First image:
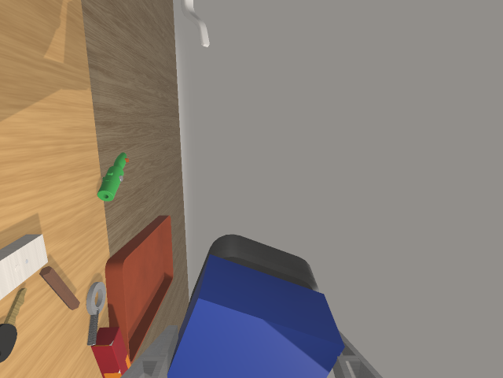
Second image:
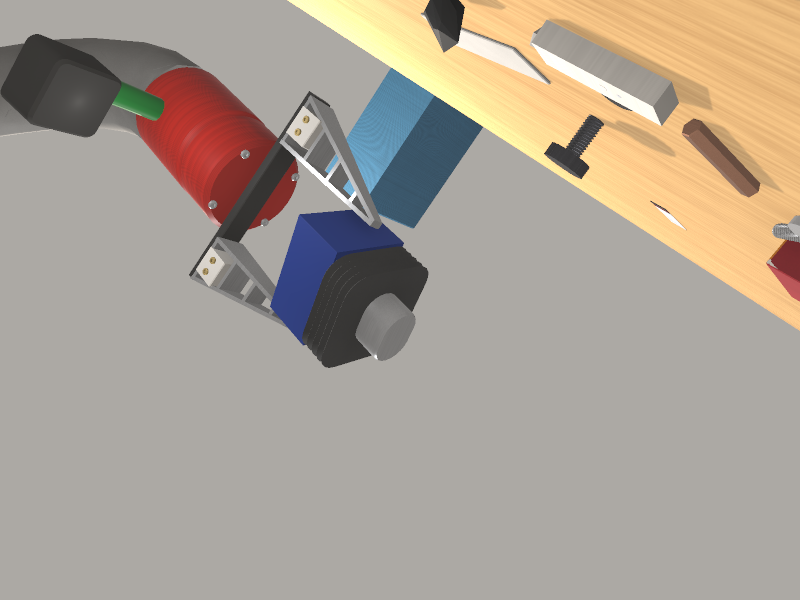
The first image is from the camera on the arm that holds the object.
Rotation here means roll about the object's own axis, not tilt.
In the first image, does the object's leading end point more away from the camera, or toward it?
Away
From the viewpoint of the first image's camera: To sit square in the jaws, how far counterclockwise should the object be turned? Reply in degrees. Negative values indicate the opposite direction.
21.8
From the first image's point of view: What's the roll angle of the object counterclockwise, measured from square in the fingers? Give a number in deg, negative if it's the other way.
-21.8
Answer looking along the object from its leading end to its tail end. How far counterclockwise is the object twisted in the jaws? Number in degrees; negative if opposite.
21.8
